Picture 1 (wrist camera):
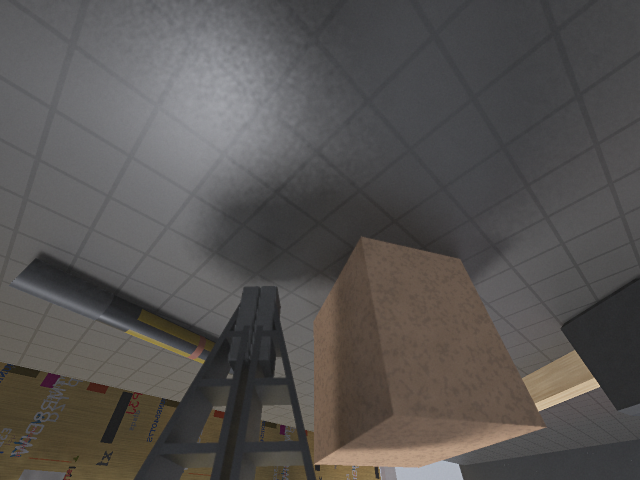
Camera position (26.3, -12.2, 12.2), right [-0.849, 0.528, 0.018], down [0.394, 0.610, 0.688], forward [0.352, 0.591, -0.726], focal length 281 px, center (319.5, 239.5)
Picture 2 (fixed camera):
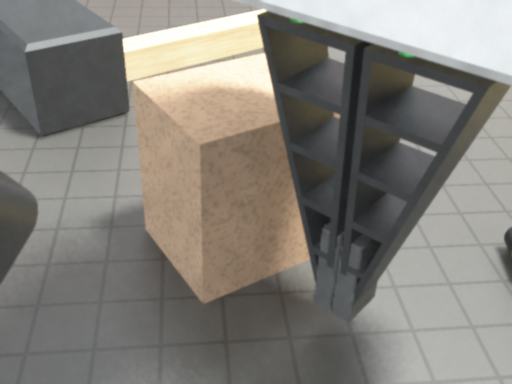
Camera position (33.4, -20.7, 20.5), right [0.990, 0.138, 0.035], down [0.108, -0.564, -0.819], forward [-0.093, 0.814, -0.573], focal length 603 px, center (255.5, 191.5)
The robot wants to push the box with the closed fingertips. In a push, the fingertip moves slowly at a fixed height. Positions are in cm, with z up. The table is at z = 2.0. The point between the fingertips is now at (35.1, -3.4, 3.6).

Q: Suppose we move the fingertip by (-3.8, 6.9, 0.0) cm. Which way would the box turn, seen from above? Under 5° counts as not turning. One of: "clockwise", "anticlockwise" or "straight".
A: anticlockwise

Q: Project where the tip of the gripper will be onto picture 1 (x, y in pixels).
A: (383, 332)

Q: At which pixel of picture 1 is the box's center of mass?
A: (390, 356)

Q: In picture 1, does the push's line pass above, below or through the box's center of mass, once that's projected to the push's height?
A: Below it

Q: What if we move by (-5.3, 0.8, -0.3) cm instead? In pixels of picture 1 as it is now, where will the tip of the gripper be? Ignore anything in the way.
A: (360, 264)

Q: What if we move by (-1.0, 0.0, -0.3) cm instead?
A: (279, 286)
